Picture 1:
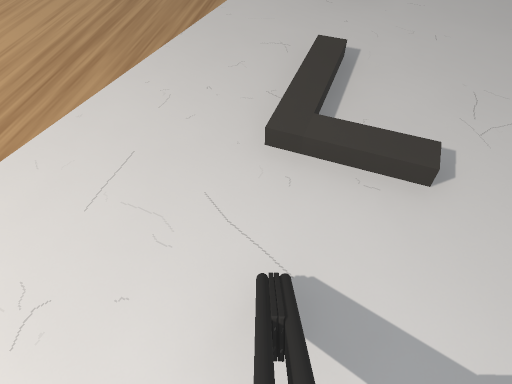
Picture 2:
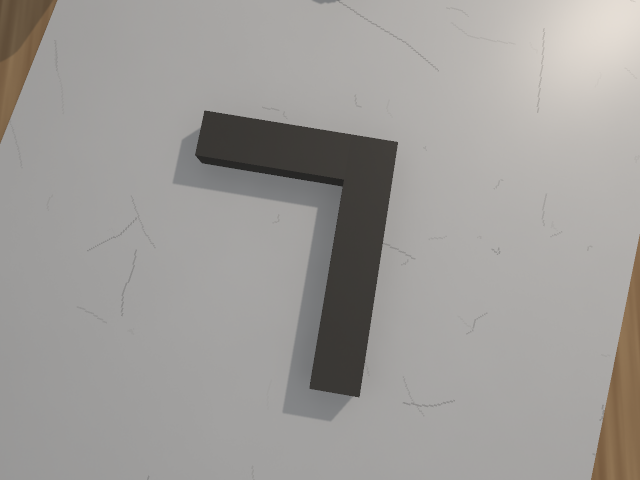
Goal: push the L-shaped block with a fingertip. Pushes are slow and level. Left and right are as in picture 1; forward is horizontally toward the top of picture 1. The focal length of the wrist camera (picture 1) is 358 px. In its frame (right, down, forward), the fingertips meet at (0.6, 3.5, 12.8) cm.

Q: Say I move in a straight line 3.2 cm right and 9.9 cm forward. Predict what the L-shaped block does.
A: It slides along with almost no turn.
